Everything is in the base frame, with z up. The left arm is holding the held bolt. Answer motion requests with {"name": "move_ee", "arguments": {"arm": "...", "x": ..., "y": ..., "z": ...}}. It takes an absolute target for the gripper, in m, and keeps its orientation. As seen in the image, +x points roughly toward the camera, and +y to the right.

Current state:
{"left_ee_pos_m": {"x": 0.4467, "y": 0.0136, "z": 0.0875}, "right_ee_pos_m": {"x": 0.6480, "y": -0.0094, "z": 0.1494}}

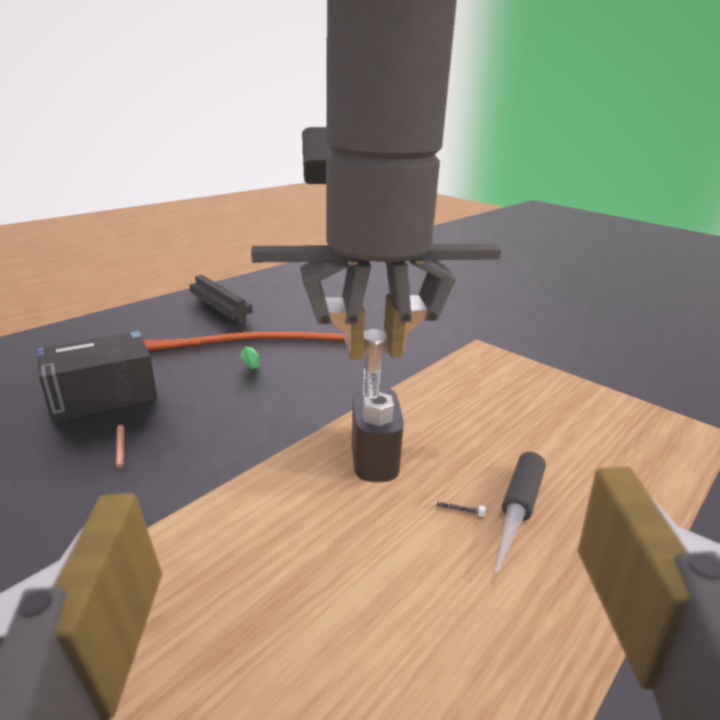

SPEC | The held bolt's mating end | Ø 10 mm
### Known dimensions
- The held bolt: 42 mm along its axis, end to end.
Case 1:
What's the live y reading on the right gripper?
-0.0094
